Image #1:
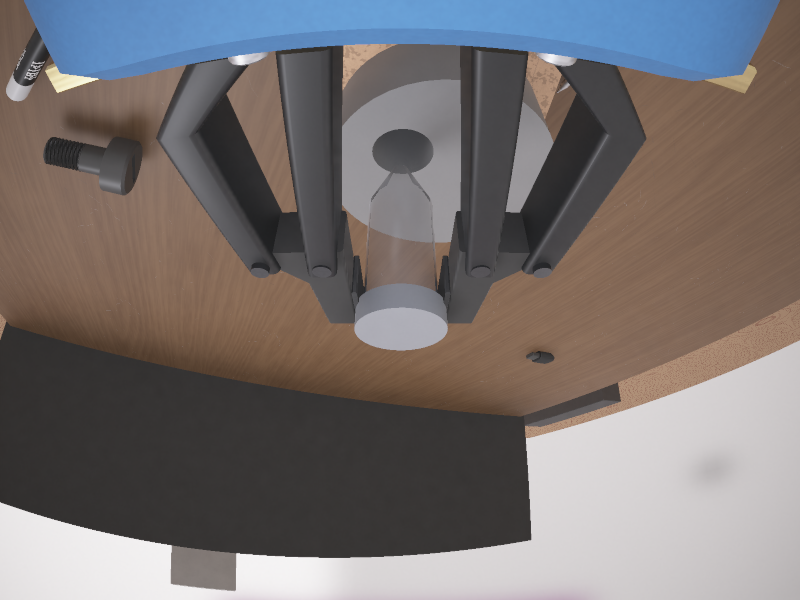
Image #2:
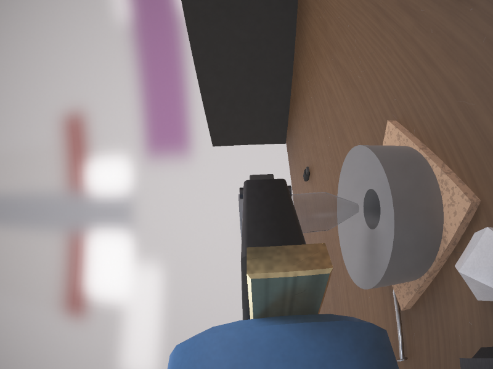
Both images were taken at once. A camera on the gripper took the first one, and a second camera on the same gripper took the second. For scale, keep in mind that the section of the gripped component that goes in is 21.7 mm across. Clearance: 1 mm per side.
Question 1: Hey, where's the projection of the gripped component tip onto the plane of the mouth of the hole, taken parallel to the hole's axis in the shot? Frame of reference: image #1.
(400, 153)

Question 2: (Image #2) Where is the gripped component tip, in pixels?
(357, 208)

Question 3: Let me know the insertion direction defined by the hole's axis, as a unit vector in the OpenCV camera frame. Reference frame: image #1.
[0.00, -0.88, 0.47]

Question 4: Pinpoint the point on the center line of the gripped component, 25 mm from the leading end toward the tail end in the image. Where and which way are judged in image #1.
(400, 218)

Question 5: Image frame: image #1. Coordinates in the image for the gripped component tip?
(400, 170)

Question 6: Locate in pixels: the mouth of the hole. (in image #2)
(371, 209)

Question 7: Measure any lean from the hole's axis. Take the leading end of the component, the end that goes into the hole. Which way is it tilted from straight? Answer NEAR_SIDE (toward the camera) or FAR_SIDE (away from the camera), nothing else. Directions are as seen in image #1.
FAR_SIDE

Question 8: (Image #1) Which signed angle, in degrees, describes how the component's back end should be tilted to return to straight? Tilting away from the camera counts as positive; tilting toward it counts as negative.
+3.3°

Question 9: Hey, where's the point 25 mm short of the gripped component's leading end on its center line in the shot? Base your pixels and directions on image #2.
(316, 212)

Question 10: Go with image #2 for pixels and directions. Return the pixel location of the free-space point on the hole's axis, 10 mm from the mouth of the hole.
(356, 210)

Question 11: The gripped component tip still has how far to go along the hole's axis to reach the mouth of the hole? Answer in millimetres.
9.2 mm

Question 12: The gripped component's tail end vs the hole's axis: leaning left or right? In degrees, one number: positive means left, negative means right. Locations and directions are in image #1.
-0.1

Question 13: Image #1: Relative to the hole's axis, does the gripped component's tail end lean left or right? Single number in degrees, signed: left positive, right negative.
-0.1

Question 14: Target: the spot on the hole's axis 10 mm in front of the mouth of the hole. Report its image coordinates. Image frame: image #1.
(403, 170)

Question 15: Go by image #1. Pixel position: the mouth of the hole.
(402, 152)

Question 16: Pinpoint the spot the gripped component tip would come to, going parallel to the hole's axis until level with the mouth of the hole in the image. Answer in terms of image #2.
(371, 207)
